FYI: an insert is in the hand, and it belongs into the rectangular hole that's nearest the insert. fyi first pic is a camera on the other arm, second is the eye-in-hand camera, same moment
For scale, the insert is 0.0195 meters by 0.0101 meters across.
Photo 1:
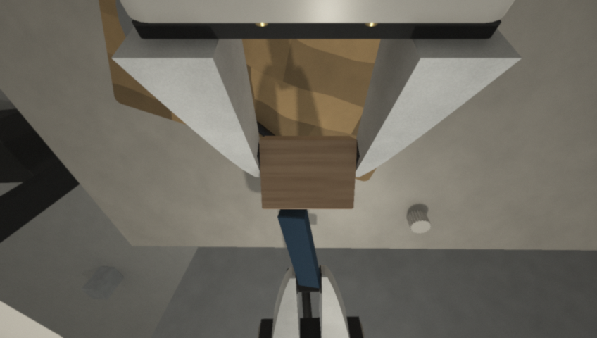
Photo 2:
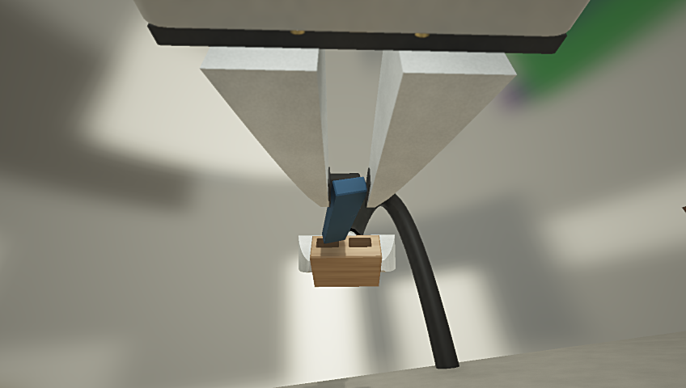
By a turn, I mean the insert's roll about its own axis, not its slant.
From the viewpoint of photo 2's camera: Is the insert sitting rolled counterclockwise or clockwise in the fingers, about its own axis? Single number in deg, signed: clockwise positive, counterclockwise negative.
-14
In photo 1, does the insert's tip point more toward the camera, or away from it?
Toward
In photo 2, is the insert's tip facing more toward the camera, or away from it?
Away
